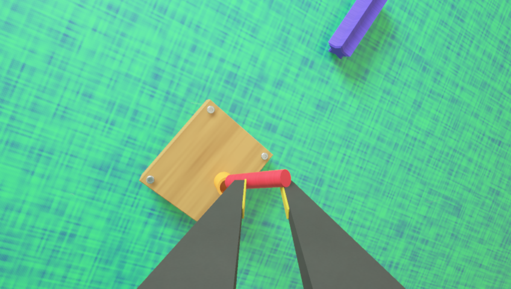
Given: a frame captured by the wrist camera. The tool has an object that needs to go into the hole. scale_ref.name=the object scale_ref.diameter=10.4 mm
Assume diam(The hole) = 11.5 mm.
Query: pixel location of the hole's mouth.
(227, 187)
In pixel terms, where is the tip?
(230, 182)
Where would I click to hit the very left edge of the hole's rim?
(219, 187)
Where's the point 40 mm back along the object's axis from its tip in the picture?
(275, 178)
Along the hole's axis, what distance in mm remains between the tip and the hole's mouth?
6.0 mm
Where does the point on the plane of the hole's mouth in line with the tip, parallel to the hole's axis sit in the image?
(229, 180)
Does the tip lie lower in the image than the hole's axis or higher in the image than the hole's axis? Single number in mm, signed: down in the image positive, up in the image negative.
-5.1
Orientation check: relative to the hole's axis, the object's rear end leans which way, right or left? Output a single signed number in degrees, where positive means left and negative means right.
-32
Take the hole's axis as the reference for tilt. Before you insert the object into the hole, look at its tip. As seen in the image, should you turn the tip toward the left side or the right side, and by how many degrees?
The right side, 32 degrees
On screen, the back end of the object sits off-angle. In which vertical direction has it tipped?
Up
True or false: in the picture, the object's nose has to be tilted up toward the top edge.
True
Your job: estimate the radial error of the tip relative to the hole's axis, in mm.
5.2 mm
